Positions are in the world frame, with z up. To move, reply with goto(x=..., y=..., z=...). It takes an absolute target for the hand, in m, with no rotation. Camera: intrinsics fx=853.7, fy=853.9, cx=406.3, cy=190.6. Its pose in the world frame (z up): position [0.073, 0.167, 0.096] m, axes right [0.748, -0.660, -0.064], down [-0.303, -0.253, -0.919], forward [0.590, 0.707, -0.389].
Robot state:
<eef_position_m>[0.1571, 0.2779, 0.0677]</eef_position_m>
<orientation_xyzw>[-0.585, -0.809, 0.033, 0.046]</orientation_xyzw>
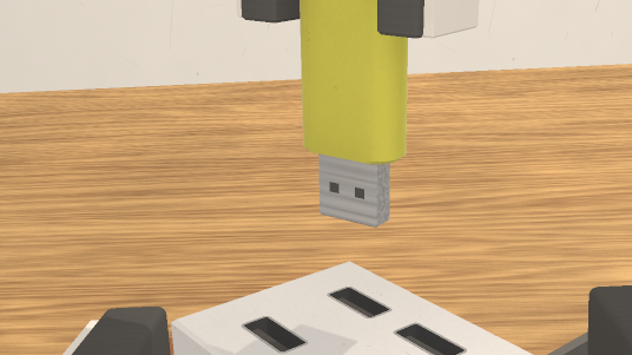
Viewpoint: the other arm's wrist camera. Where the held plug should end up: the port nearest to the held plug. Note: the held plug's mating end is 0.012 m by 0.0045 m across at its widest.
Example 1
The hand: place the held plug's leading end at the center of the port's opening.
goto(x=0.1582, y=0.2806, z=0.0490)

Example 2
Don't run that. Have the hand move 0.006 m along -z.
goto(x=0.1571, y=0.2779, z=0.0617)
